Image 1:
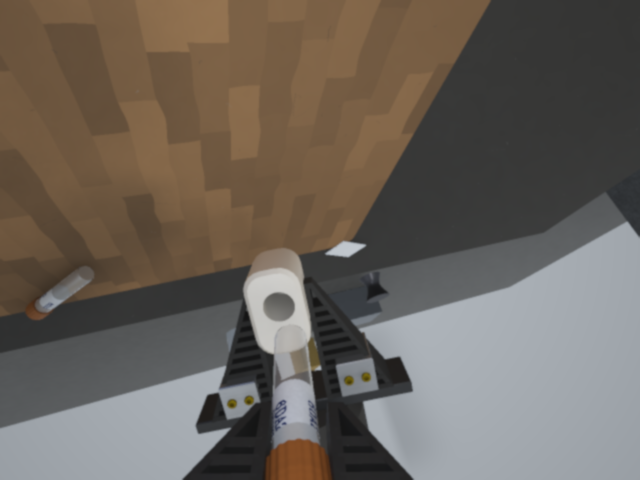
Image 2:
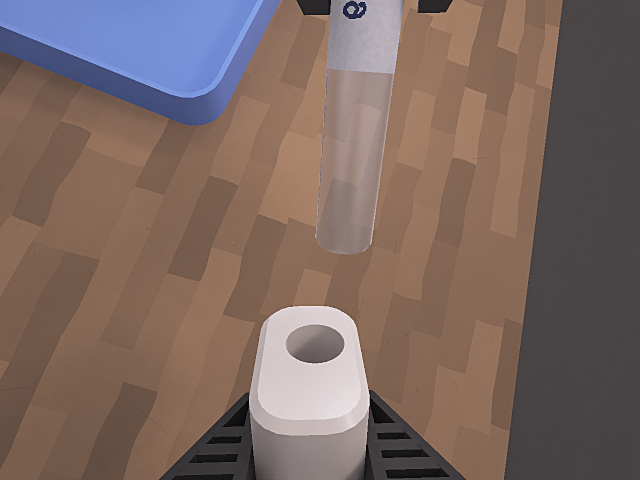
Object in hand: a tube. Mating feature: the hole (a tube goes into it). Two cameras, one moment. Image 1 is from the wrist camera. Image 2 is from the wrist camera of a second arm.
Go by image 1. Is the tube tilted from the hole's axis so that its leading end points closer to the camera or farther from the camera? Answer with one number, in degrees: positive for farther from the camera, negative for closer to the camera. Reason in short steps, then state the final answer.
If it were straight, the tube would be seen about 30° from end-on
It's seen about 30° from end-on
Its rear end leans 30 - 30 = 0°
Answer: 0

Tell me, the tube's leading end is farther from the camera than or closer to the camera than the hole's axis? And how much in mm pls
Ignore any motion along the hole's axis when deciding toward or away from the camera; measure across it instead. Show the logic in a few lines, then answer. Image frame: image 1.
Image 1: leading end at (290, 337), hole at (279, 307)
Image 2: leading end at (343, 242), hole at (315, 342)
Let g be the gap along the axis, d the offset away from image 1's camera, and s the offset to the right in image 1
s ≈ 5.5 mm
In image 1 it looks 9.9 mm out along the axis: 0.43 g + 0.9 d - 0.04 s = 9.9
In image 2 it looks 19.0 mm out along the axis: 0.77 g - 0.61 d - 0.19 s = 19.0
Solving: g = 25.3 mm, d = -0.9 mm
Answer: closer, 0.9 mm

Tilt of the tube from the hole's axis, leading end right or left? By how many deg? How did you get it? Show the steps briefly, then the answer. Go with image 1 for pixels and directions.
Leading end at (290, 337)
50 mm back along its center line: (296, 452)
If it were straight, that would be at (282, 453)
The difference has a component of 13.7 px right
At about 4.5 px/mm, that's 13.7 / 4.5 = 3.0 mm
Its rear end leans asin(3.0 / 50) = 3° that way, so its leading end points left
Answer: left, 3°
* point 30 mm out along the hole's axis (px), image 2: (315, 218)
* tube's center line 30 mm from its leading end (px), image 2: (359, 80)
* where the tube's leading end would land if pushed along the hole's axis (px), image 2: (339, 344)
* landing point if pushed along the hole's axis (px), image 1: (292, 306)
